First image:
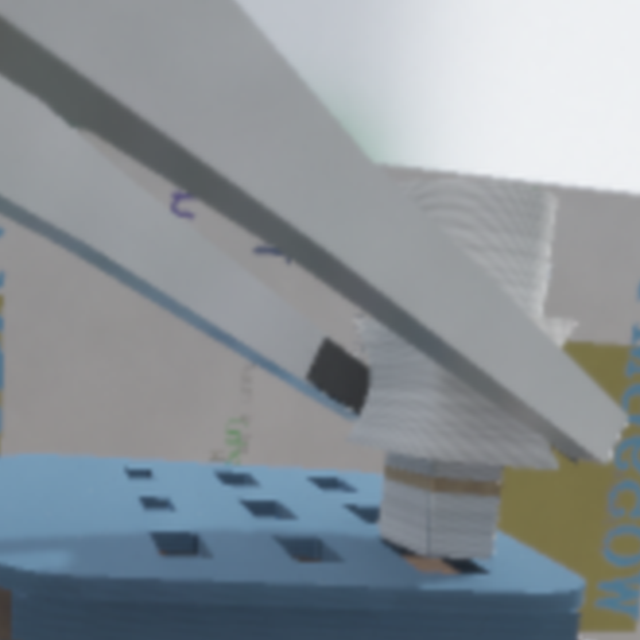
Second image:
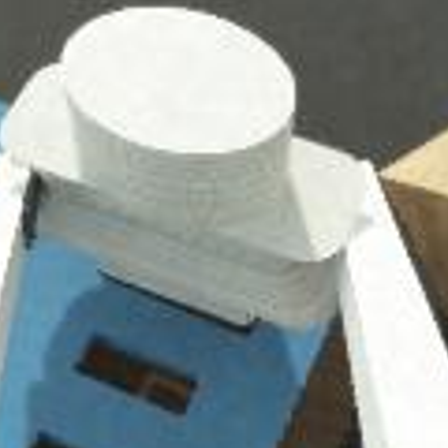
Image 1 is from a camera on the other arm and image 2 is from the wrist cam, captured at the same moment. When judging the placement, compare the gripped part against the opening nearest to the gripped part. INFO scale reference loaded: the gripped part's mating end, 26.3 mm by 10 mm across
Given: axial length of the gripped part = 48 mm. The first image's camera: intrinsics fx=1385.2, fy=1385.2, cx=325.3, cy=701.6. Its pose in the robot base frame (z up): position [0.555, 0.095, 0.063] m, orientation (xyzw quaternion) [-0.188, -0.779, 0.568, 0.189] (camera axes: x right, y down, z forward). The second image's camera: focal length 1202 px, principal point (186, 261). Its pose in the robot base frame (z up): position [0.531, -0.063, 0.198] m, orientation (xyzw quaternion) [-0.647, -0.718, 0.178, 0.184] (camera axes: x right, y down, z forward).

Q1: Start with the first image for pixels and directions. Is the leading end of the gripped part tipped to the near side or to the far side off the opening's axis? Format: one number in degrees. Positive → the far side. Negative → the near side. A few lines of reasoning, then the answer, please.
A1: If it were straight, the gripped part would be seen about 80° from end-on
It's seen about 84° from end-on
Its top leans 84 - 80 = 4° to the far side, so its leading end points to the near side
Answer: -4

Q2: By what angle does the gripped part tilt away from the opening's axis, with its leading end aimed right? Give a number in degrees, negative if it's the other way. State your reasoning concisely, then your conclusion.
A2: Leading end at (432, 547)
30 mm back along its center line: (454, 333)
If it were straight, that would be at (454, 332)
The difference has a component of 0.1 px left
At about 7.21 px/mm, that's 0.1 / 7.21 = 0.0 mm
Its top leans asin(0.0 / 30) = 0° that way
Answer: 0

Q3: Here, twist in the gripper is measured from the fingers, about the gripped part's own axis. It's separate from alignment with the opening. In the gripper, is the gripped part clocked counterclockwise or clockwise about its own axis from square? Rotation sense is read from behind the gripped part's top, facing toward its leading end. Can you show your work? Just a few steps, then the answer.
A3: Across its leading end, its midline runs from (400, 545) to (463, 549)
Square in the fingers, that would run from (406, 546) to (456, 547)
So it's rolled about 24° clockwise
Answer: Clockwise

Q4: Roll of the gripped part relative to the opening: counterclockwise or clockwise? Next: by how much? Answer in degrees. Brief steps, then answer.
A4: Across its leading end, its midline runs from (400, 545) to (463, 549)
Matched to the opening, that would run from (400, 545) to (463, 549)
So it's rolled about 0°
Answer: 0 degrees
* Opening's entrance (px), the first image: (430, 554)
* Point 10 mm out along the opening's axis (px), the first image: (438, 485)
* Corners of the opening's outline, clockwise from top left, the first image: (373, 535), (439, 538), (494, 575), (421, 572)
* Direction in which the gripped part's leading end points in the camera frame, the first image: [-0.09, 0.97, 0.21]
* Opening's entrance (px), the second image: (185, 280)
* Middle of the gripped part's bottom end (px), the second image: (185, 276)
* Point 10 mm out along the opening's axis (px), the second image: (187, 249)
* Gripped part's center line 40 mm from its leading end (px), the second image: (178, 117)
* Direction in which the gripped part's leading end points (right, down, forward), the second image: [0.02, 0.53, 0.84]
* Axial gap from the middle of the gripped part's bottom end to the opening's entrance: 1.1 mm
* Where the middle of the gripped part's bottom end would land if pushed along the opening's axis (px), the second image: (185, 279)
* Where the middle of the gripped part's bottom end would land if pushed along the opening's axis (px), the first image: (431, 554)
